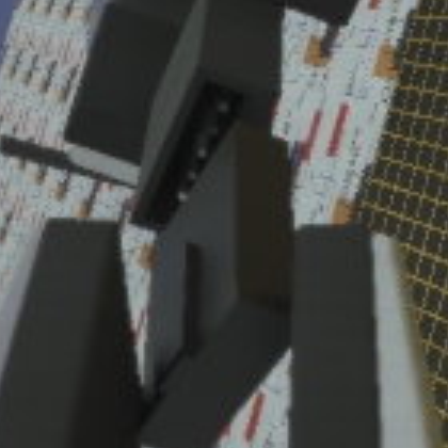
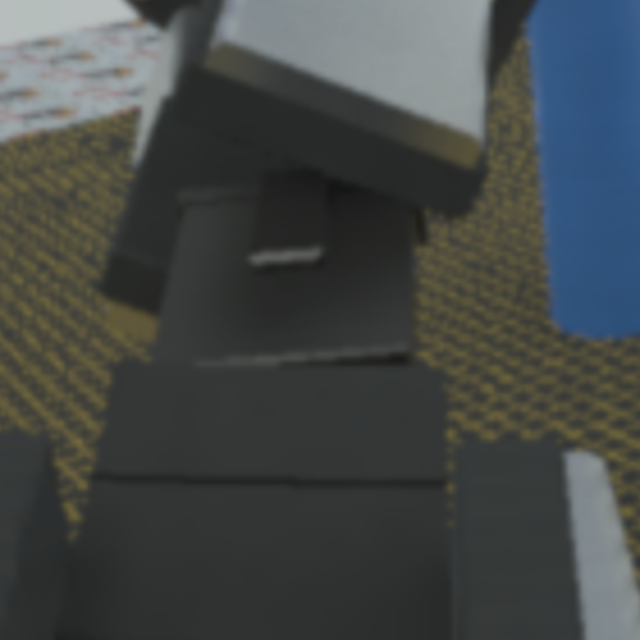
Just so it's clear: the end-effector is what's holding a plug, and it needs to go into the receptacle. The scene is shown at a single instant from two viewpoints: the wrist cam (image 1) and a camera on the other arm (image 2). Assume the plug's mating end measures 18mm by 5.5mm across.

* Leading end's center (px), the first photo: x=218, y=196
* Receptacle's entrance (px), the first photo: x=201, y=162
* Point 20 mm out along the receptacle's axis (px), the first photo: x=183, y=302
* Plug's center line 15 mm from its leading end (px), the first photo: x=216, y=307
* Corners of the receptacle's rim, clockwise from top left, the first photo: x=204, y=79, x=264, y=100, x=198, y=237, x=143, y=219
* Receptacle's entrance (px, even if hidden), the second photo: x=283, y=414
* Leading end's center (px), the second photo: x=283, y=391
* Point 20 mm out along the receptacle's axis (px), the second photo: x=300, y=241
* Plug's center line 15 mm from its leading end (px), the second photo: x=297, y=273
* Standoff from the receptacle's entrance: 5 mm
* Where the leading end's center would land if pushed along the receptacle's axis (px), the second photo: x=278, y=437
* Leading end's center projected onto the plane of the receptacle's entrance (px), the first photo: x=221, y=166
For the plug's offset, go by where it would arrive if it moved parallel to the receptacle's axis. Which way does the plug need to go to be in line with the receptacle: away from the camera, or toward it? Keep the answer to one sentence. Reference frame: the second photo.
It needs to go toward the camera.
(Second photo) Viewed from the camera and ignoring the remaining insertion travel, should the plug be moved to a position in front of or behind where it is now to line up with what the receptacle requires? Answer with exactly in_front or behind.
in_front
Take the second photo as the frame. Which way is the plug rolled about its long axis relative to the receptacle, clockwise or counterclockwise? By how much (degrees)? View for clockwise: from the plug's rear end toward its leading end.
6° clockwise
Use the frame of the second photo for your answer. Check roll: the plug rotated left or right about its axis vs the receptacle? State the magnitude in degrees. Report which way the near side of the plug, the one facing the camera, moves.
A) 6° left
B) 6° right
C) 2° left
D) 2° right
A
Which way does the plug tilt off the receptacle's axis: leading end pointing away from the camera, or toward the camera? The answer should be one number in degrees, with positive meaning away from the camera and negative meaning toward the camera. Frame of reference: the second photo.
-3
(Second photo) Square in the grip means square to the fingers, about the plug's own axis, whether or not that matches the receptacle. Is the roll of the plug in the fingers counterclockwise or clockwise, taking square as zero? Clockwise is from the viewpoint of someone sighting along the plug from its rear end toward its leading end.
Clockwise
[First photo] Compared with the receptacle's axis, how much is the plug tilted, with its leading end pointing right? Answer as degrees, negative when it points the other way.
-3
